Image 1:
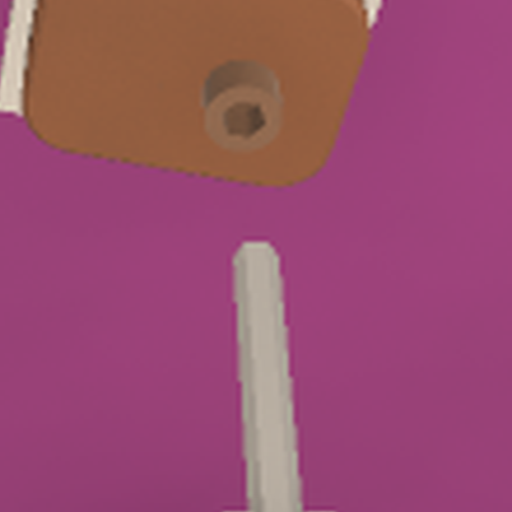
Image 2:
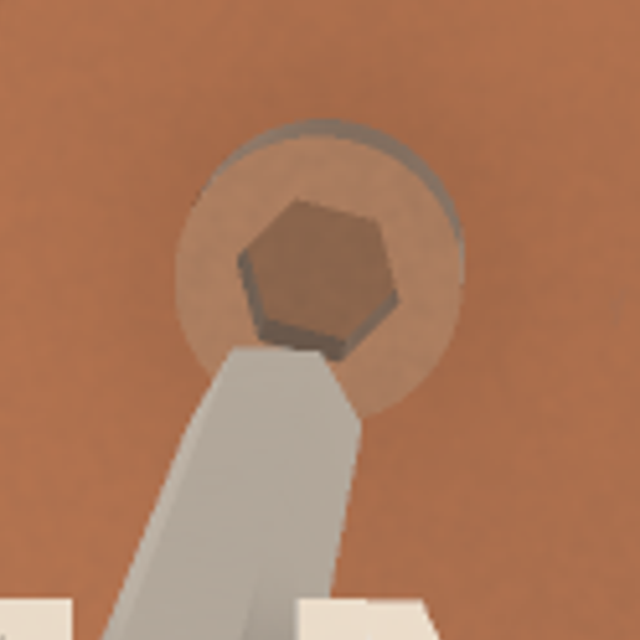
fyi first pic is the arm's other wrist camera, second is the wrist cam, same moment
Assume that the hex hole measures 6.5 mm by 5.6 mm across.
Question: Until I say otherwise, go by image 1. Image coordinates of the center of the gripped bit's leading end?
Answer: (255, 255)

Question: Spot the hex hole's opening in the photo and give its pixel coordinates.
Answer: (243, 119)

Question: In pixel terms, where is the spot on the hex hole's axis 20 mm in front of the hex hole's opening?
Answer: (249, 206)

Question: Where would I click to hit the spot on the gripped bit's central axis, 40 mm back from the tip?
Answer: (274, 493)

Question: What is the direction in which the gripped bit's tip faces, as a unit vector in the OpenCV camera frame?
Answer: [-0.06, -0.67, 0.74]

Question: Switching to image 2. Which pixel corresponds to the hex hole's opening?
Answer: (318, 281)

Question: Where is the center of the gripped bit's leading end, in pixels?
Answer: (275, 423)

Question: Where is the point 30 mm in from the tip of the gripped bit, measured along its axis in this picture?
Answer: (227, 584)

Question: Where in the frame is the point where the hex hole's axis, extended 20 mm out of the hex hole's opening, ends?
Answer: (297, 351)

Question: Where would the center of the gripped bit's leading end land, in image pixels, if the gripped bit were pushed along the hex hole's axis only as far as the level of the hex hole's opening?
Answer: (311, 303)

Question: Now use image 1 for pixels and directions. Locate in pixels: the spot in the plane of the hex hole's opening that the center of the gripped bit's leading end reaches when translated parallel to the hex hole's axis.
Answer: (245, 114)

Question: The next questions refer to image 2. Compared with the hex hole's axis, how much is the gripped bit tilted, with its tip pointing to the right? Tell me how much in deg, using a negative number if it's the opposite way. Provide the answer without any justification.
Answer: 0

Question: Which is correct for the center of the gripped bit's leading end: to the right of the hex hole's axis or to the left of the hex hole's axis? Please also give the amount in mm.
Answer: Left, 0.3 mm

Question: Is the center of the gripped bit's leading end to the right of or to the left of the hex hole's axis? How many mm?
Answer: Left, 0.3 mm

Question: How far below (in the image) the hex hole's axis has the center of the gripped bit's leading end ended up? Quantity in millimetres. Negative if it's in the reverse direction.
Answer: +0.9

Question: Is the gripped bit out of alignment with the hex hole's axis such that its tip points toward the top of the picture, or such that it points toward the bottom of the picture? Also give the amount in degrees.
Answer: 0 degrees

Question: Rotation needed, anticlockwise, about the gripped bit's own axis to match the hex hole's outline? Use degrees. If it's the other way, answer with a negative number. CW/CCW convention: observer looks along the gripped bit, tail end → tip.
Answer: -15

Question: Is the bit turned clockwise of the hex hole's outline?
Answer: No.

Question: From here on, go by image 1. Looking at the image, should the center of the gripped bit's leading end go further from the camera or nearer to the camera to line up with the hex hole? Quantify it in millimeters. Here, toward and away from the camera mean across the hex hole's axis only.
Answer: Further, 0.9 mm

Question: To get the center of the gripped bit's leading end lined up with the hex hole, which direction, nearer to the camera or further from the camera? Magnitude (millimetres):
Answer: Further, 0.9 mm
